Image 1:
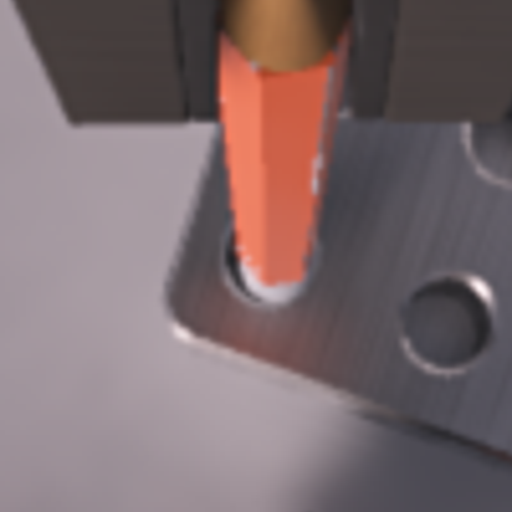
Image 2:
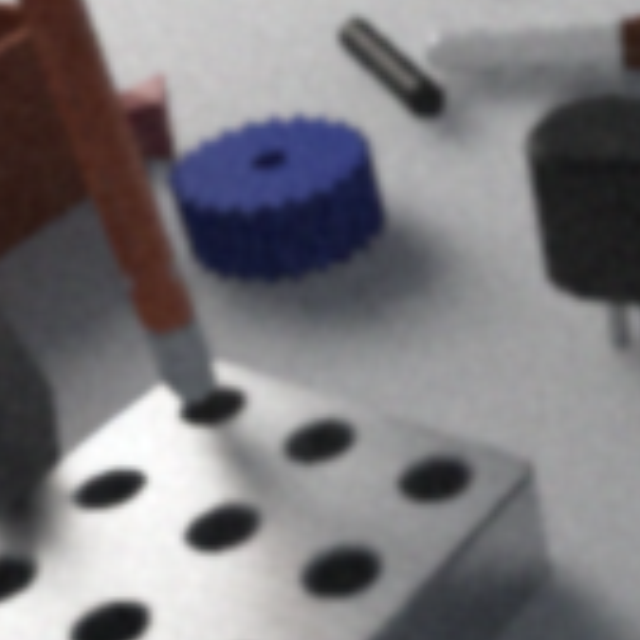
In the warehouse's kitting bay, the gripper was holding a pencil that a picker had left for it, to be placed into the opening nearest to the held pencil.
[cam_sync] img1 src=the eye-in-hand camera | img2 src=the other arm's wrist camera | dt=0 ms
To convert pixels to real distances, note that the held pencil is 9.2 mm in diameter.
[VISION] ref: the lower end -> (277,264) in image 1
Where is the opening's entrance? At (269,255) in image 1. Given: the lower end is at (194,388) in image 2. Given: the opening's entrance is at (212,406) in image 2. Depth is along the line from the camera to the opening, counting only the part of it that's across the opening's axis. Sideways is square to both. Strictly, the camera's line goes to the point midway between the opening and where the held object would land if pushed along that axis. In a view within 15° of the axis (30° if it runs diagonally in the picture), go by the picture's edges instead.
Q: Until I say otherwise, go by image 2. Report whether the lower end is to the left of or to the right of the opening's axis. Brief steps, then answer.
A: Lower end at (194,388), opening at (212,406)
Gap along the axis ≈ 4.5 mm
Pushed straight in, it lands at (201,409)
Its miss has a component of 10.9 px to the left
Scale that way ≈ 5.92 px/mm
Offset = 10.9 / 5.92 = 1.8 mm
=> Left
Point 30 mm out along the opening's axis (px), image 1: (269,221)
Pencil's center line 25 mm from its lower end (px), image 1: (278,237)
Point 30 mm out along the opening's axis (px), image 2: (158,258)
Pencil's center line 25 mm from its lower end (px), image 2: (148,263)
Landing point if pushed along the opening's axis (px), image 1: (277,269)
